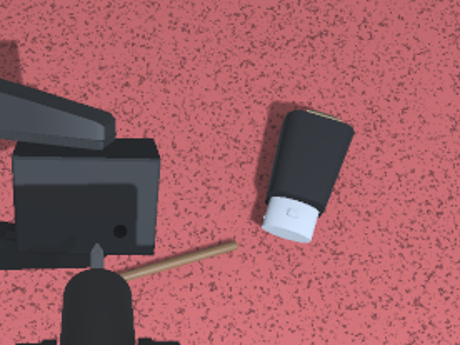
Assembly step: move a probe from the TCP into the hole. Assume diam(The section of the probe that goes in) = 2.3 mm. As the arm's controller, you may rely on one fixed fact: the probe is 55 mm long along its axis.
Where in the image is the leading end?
(97, 243)
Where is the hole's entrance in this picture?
(120, 231)
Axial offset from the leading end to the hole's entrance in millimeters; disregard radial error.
11.2 mm
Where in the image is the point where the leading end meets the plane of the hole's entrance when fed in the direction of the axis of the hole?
(96, 221)
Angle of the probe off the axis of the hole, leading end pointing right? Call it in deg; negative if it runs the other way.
1
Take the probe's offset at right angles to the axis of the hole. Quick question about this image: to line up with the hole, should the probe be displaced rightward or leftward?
It should be displaced rightward.
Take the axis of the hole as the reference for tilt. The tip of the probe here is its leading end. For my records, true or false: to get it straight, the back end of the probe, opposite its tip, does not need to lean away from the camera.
True
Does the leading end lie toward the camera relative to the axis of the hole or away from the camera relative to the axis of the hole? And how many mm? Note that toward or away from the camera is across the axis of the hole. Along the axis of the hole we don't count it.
toward, 2.4 mm
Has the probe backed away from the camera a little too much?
No
